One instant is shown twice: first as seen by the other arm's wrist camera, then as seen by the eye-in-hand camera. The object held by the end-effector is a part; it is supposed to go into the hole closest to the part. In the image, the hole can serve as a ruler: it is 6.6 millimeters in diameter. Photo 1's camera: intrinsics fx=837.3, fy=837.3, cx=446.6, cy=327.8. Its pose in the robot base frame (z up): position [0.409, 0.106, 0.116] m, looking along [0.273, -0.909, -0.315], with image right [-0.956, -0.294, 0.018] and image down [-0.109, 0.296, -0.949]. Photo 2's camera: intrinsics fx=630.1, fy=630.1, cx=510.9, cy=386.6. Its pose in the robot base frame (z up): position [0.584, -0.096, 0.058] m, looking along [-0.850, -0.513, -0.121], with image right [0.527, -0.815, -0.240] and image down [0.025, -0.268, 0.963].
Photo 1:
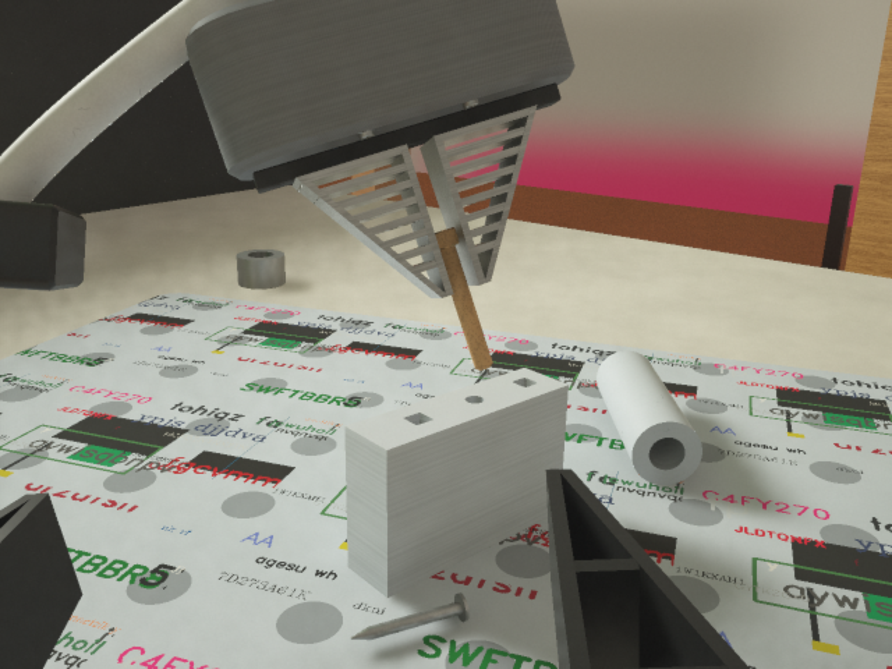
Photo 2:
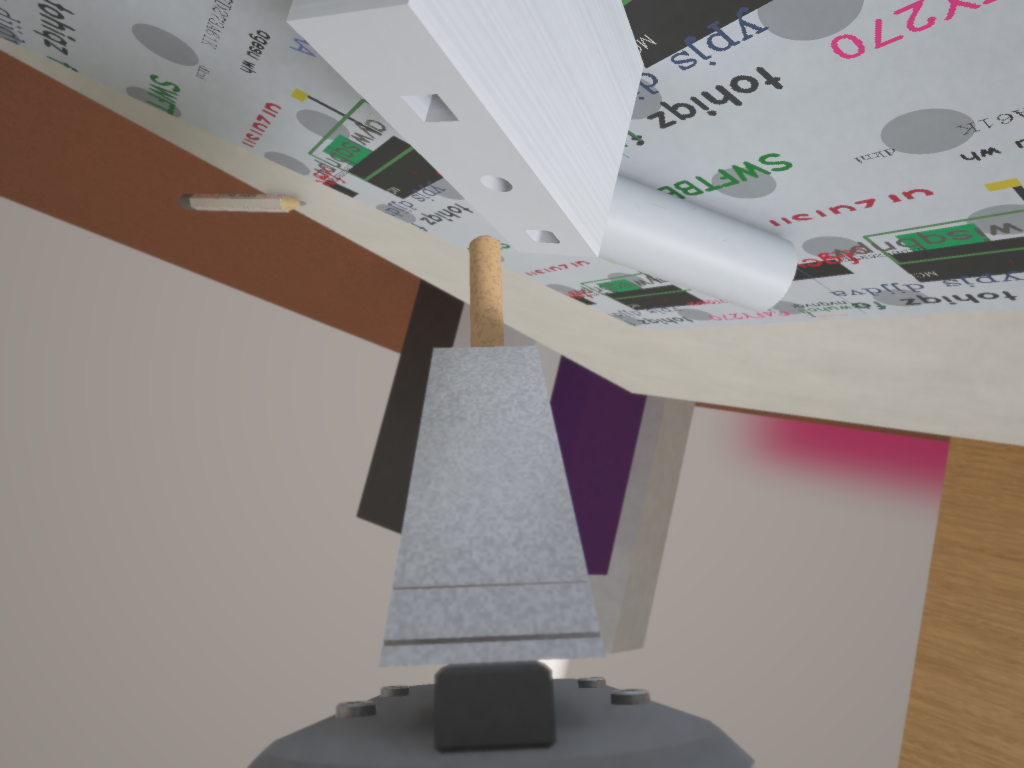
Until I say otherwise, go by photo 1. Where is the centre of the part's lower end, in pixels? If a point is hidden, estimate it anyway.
(484, 368)
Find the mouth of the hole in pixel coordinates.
(474, 399)
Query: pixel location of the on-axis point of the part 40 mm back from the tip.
(448, 254)
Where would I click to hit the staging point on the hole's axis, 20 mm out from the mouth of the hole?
(476, 343)
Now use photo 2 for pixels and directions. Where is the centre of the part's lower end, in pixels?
(484, 241)
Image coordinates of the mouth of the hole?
(496, 183)
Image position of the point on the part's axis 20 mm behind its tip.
(487, 330)
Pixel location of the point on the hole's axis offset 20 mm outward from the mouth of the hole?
(471, 278)
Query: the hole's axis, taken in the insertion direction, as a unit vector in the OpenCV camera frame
[0.24, -0.96, 0.12]
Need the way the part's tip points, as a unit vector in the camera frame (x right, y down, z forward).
[-0.04, -0.92, 0.38]
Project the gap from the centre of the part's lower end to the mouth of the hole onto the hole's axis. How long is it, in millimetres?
11.0 mm
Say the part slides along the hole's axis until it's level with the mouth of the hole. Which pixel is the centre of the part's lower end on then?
(497, 191)
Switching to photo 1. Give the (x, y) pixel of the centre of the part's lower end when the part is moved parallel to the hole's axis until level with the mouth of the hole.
(483, 398)
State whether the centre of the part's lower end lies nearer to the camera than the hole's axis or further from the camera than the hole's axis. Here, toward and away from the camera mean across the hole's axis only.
further
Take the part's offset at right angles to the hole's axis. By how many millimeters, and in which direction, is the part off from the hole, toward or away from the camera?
1.3 mm away from the camera
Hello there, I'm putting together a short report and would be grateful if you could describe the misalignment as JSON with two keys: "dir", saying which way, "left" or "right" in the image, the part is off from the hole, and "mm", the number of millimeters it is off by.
{"dir": "right", "mm": 3.1}
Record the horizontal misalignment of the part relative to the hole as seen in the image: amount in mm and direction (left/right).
3.1 mm right
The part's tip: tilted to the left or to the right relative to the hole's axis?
right
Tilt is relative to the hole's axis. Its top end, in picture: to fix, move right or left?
right
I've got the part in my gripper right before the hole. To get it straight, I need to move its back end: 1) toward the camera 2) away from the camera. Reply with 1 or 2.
1
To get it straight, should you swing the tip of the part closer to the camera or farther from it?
farther
